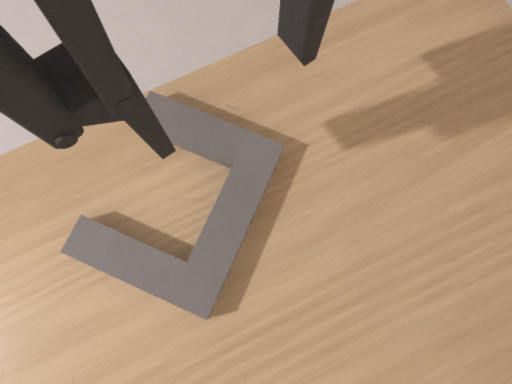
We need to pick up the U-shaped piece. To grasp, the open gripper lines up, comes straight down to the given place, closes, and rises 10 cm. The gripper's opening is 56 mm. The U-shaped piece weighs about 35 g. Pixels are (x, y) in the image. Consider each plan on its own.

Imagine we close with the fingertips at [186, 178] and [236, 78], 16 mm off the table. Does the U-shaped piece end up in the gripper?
No.

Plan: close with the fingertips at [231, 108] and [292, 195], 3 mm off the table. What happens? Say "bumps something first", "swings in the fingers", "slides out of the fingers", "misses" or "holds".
slides out of the fingers

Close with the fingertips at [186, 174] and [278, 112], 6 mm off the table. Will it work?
Yes.
